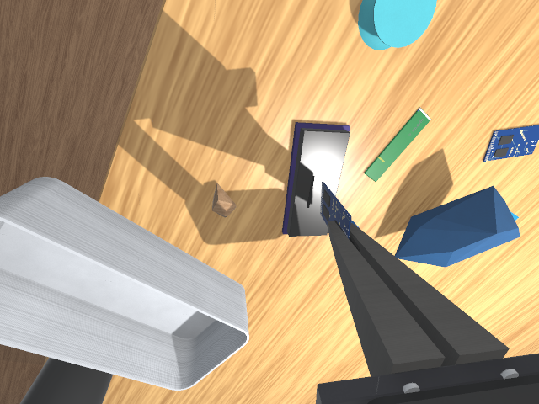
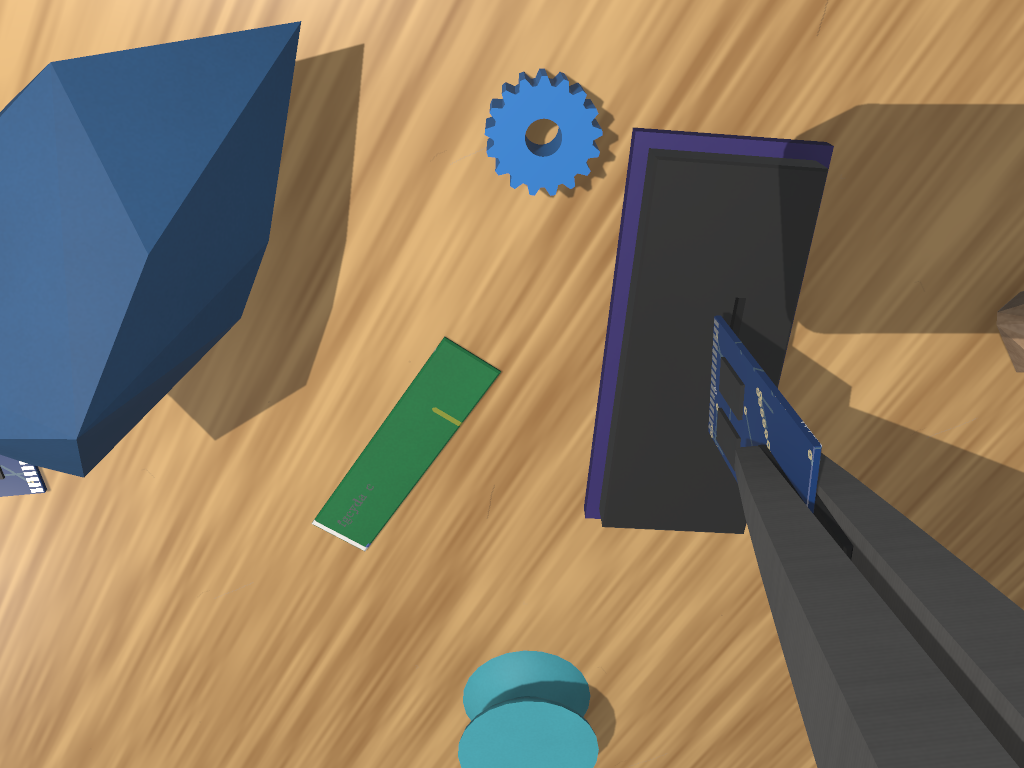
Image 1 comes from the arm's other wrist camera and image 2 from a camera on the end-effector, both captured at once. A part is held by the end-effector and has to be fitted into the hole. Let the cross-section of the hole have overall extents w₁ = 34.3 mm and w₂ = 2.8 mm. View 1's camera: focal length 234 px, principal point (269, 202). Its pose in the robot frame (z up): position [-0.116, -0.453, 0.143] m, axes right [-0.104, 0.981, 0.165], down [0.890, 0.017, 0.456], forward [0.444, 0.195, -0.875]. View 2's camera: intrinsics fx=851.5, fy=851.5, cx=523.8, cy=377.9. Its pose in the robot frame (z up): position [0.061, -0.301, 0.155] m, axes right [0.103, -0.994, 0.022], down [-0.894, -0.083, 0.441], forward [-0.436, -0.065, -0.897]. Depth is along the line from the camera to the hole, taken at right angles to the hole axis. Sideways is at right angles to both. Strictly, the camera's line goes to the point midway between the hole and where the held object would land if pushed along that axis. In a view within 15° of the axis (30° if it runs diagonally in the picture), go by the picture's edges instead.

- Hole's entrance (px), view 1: (310, 192)
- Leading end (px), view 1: (321, 198)
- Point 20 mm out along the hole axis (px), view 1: (317, 201)
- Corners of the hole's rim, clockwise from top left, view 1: (312, 175), (314, 175), (309, 208), (306, 208)
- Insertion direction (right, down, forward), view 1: [-0.17, -0.46, 0.87]
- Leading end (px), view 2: (714, 374)
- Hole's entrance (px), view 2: (729, 357)
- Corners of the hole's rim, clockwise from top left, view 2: (735, 297), (746, 298), (722, 413), (712, 413)
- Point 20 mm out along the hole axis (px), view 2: (748, 391)
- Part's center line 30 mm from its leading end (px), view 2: (752, 434)
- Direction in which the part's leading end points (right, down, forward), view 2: [-0.09, -0.45, 0.89]
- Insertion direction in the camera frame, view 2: [-0.02, -0.44, 0.90]
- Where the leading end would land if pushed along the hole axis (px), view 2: (704, 355)
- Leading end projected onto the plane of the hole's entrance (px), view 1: (317, 192)

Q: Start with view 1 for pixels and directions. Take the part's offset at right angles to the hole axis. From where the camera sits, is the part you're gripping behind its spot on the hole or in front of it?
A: Behind

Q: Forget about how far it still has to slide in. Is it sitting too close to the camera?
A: No

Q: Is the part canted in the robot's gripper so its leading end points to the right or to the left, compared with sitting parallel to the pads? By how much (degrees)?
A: 0 deg

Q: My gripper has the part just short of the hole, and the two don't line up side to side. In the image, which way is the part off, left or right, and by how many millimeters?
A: Right, 4.9 mm

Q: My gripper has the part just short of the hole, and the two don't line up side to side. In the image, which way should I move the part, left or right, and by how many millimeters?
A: Left, 4.9 mm

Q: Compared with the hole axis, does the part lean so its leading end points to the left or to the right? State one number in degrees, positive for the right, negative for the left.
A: 3

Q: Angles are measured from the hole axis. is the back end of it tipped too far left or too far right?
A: left

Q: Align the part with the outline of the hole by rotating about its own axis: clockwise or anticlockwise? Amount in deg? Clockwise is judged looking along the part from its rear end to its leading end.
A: Clockwise, 7 deg

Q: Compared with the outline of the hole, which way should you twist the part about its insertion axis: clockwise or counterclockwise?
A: Twist it clockwise.

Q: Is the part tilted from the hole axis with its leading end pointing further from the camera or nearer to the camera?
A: Further

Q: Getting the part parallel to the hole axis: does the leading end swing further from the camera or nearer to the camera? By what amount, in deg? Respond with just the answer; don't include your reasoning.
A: Nearer, 3 deg

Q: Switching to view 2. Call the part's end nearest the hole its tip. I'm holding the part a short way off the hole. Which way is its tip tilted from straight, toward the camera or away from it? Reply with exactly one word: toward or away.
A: toward

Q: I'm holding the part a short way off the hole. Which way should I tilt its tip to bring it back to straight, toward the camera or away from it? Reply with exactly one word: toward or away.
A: away
